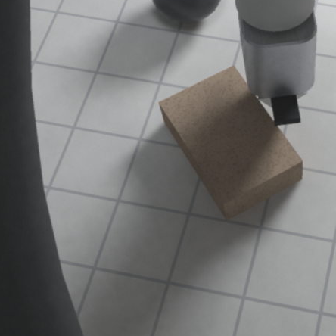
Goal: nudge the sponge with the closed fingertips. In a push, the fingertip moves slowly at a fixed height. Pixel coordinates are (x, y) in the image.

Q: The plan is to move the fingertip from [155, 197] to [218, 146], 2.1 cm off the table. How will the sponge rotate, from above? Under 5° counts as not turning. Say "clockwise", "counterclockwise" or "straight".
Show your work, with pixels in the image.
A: In the image, it goes mostly right.
The center of mass is at [230, 140]. Projected to the push's height, it's at [229, 136].
The push's line passes through the center of mass.
Pushing right, through the center of mass, slides it with almost no turn.
Answer: straight
